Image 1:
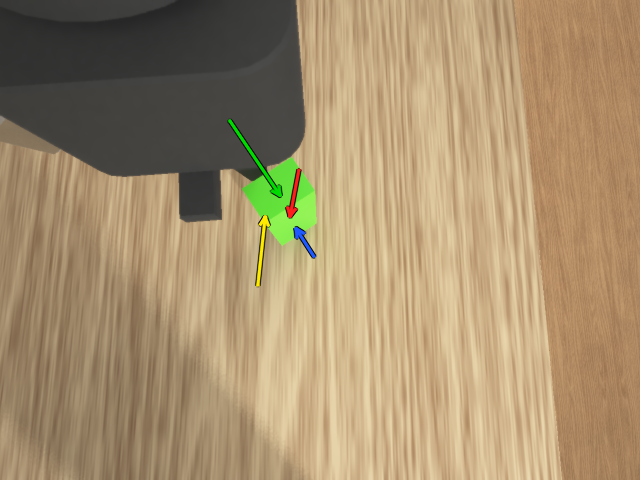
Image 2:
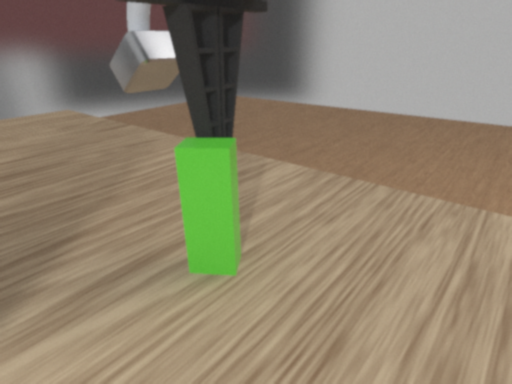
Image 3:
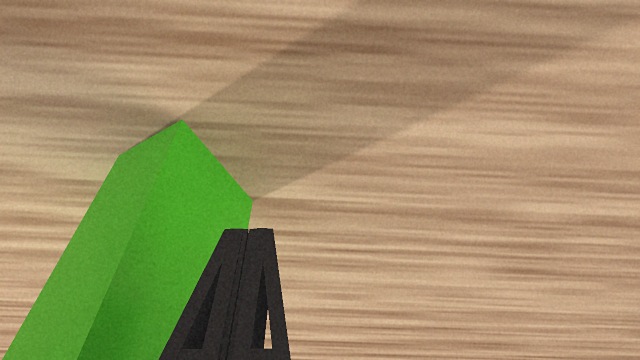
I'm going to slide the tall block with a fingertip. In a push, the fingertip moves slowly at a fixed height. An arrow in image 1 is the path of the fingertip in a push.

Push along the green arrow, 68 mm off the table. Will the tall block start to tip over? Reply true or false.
true
